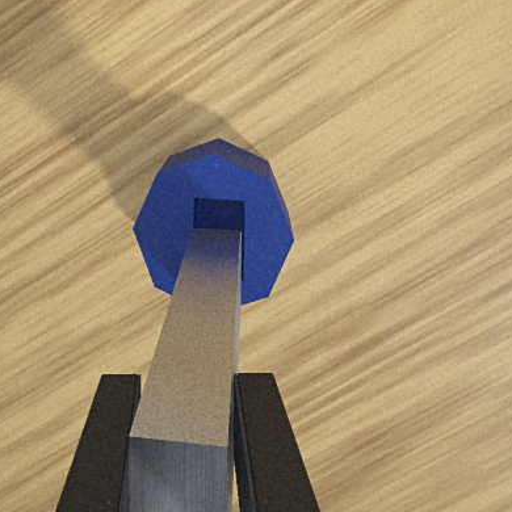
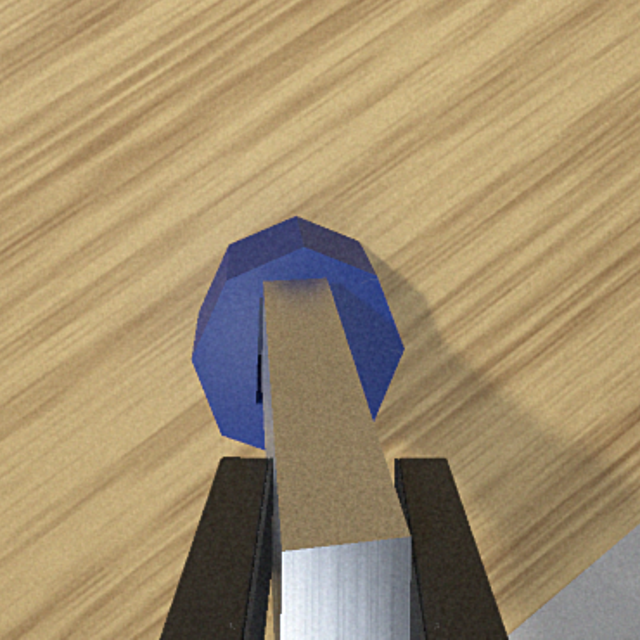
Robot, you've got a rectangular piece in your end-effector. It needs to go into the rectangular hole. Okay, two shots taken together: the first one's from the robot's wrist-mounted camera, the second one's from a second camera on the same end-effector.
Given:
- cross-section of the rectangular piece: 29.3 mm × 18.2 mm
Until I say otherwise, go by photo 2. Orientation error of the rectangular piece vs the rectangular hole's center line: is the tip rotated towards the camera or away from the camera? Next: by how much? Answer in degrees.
1° away
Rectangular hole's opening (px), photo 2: x=291, y=349
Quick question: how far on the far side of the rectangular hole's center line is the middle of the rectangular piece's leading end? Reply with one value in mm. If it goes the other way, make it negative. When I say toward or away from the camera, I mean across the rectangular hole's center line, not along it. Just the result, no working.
-8
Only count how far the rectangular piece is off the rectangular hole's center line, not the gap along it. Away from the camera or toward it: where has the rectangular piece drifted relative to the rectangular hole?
Toward it
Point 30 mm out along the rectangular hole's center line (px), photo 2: x=301, y=413
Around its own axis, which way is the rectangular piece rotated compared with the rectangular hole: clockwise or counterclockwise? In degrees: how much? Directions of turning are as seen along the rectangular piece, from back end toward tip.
1° counterclockwise
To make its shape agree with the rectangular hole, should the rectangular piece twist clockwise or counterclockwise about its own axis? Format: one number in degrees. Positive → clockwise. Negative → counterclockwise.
1
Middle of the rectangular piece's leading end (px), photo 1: x=216, y=267
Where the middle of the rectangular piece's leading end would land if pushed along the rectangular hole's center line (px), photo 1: x=217, y=260
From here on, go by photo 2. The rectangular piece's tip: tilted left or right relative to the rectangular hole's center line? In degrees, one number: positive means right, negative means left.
0
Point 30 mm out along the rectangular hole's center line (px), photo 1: x=211, y=277
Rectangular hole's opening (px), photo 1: x=218, y=239
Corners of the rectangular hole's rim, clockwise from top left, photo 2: x=259, y=297, x=327, y=295, x=323, y=400, x=256, y=404
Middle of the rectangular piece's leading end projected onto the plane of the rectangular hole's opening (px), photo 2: x=293, y=321
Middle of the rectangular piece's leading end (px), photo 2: x=294, y=331
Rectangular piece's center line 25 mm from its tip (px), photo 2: x=302, y=380
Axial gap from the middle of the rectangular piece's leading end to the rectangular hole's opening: 6 mm
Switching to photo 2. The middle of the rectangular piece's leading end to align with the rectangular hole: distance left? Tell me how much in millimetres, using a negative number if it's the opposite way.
2
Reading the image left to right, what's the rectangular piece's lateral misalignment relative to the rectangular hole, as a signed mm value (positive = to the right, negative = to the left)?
+2 mm
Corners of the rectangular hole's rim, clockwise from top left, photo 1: x=193, y=197, x=245, y=200, x=243, y=281, x=192, y=276
